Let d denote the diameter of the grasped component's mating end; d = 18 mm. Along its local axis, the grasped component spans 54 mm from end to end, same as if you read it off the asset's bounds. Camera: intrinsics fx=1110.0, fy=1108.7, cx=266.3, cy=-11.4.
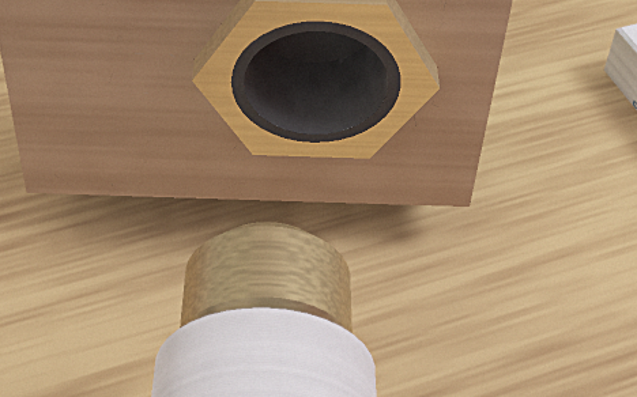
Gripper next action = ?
Shift the grasped component 5.5 mm right. Then push it straight in.
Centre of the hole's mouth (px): x=315, y=84
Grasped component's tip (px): x=268, y=258
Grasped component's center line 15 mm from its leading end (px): x=264, y=381
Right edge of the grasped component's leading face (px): x=325, y=258
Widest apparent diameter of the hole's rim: 144 px
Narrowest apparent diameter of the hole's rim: 103 px
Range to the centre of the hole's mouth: 14.5 cm
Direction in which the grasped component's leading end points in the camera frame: [0.03, -0.64, 0.77]
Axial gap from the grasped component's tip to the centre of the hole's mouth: 27.5 mm
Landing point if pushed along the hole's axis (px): x=273, y=83
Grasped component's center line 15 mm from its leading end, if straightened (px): x=264, y=381
